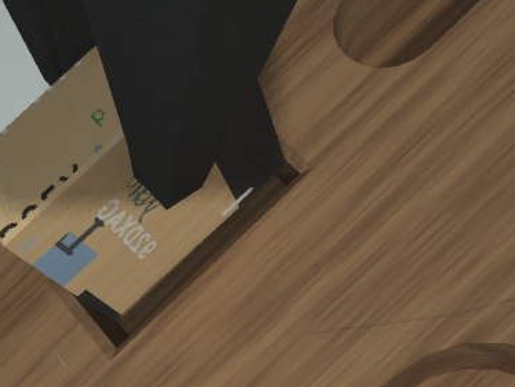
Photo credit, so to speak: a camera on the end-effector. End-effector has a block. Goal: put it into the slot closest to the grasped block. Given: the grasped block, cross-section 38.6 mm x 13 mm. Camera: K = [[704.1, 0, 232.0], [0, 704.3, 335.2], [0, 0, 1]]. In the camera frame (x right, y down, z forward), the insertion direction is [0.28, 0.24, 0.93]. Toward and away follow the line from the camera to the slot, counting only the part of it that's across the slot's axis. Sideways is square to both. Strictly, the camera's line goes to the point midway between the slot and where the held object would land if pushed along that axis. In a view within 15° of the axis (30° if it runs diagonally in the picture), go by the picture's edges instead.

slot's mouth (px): (172, 224)
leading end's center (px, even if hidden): (177, 218)
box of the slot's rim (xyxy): [55, 107, 298, 346]
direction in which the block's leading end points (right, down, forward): [0.23, 0.24, 0.94]
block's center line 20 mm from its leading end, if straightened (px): (127, 163)
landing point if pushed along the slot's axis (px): (182, 224)
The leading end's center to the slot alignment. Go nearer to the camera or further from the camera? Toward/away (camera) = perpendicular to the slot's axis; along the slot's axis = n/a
further
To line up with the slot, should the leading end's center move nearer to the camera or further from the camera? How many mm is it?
1.2 mm further
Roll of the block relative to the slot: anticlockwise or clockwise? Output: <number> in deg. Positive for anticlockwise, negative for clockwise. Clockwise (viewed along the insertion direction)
0
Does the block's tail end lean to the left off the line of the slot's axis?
no
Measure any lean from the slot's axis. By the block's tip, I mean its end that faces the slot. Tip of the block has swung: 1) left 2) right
1
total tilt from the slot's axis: 3°
